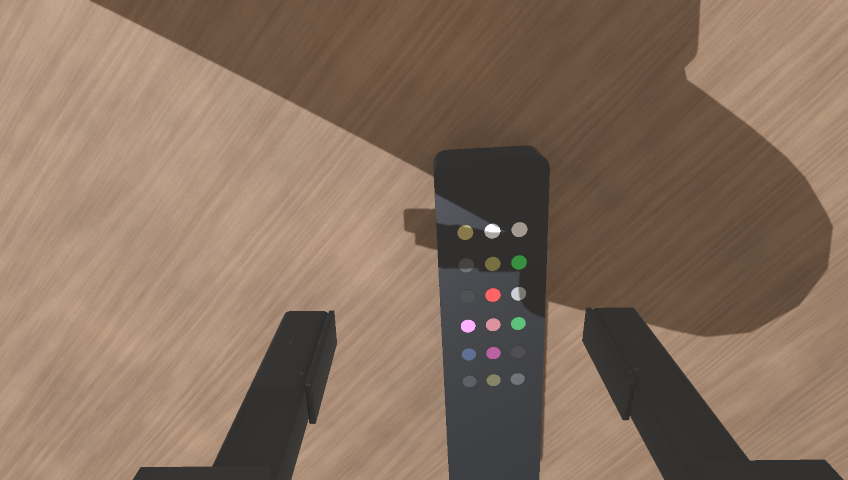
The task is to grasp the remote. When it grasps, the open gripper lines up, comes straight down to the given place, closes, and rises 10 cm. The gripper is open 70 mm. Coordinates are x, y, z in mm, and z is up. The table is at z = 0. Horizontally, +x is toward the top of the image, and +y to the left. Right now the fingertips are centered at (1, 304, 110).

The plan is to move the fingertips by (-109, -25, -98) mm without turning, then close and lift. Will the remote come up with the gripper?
Yes

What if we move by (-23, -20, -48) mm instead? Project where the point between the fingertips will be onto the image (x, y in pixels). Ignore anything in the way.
(502, 311)

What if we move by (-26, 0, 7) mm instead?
(459, 414)

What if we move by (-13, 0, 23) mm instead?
(464, 419)

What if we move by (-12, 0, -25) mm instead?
(453, 318)

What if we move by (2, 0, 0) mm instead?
(459, 320)

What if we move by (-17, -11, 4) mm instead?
(498, 385)

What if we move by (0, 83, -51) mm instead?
(227, 254)
